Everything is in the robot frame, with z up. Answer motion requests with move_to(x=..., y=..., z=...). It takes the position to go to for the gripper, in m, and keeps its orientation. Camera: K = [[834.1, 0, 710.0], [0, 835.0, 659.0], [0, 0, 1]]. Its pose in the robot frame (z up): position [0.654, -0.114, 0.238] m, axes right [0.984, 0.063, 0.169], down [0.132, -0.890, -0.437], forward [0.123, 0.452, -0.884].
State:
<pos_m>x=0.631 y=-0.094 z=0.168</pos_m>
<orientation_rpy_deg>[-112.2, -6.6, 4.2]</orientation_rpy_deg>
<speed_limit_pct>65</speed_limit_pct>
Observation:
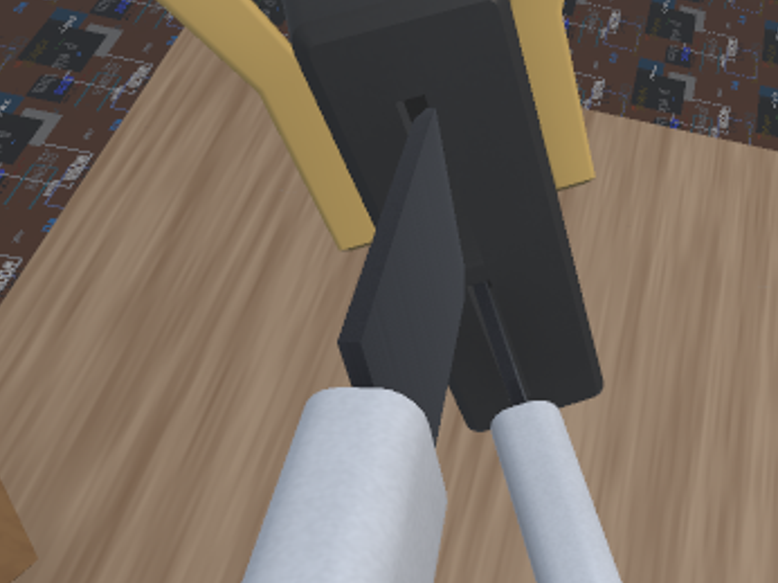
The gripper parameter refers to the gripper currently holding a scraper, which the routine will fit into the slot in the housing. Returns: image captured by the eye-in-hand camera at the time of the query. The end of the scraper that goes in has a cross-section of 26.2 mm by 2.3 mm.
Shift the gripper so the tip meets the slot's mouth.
move_to(x=0.629, y=-0.089, z=0.165)
